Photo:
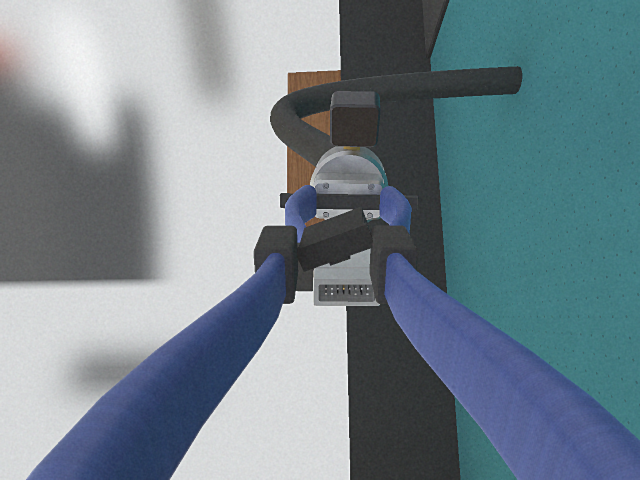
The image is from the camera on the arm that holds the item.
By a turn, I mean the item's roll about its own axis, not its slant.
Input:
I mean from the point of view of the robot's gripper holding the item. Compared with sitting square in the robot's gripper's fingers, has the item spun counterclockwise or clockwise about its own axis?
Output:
Counterclockwise

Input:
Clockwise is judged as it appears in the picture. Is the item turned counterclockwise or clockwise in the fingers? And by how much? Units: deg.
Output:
Counterclockwise, 22°
